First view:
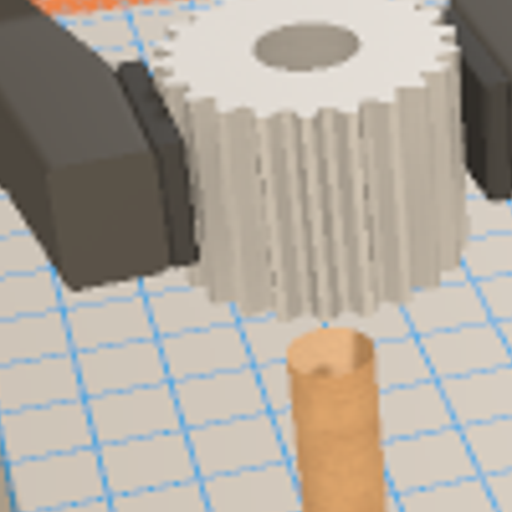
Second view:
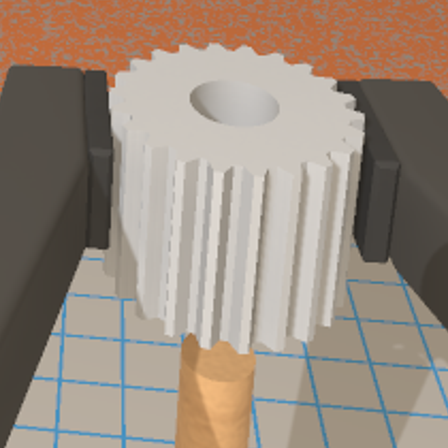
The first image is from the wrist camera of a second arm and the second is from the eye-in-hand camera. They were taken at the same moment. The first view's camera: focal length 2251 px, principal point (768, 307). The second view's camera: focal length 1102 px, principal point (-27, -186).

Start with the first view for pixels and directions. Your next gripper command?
It's lined up and straight, so push it straight on.
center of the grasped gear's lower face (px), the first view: (325, 244)
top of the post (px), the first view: (330, 351)
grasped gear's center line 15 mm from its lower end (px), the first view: (310, 91)
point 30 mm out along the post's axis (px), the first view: (303, 52)
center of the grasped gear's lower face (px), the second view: (221, 265)
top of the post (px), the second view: (218, 354)
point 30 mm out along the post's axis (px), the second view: (237, 106)
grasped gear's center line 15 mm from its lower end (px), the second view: (231, 139)
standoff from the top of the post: 11 mm
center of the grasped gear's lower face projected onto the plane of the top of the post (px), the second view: (214, 353)
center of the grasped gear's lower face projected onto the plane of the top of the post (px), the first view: (335, 350)
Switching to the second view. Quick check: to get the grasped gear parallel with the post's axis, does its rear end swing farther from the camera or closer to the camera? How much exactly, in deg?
0 degrees
